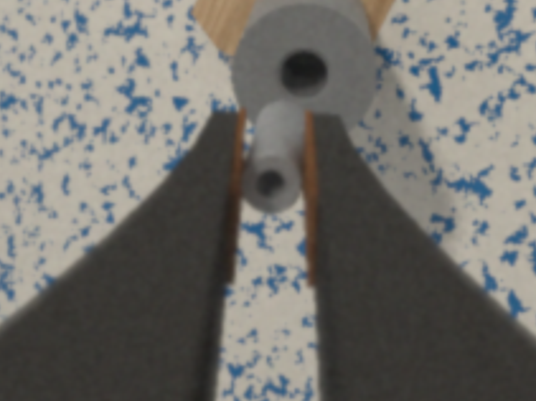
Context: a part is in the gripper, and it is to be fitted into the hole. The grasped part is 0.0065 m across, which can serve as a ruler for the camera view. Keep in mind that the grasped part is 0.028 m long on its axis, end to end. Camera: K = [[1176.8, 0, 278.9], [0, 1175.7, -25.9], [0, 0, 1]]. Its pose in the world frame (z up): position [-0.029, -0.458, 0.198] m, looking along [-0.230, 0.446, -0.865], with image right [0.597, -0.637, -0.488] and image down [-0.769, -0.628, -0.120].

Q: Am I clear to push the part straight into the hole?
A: Not yet. Swing the part's rear end 2 deg toward the bottom of the picture, pivoting on its tip. Move the part 3 mm to the right and 3 mm toward the top of the picture. Then push it straight in.
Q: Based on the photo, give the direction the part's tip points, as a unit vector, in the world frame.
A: [-0.14, 0.47, -0.87]
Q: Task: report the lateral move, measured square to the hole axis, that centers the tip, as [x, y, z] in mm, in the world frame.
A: [4.0, 0.1, -0.4]
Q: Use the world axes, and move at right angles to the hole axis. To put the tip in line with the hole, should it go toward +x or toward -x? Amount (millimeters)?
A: 4 mm +x
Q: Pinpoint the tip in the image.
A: (282, 126)
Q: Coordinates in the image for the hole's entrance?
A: (304, 75)
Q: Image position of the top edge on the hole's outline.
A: (304, 52)
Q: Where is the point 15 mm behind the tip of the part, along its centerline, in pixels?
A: (276, 153)
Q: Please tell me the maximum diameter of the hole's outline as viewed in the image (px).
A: 48
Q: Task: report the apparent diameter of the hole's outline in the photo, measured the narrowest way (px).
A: 47
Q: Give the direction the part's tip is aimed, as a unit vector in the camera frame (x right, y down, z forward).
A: [0.04, -0.08, 1.00]
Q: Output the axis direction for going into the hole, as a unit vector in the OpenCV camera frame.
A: [0.04, -0.12, 0.99]
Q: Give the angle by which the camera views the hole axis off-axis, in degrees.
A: 12
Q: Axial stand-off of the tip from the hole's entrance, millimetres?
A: Can't tell exactly from nearly end-on: about 8 to 26 mm. A look from the side would help.
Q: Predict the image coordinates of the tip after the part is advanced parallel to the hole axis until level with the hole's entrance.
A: (286, 97)
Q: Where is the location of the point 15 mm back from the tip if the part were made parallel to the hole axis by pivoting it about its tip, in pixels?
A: (277, 158)
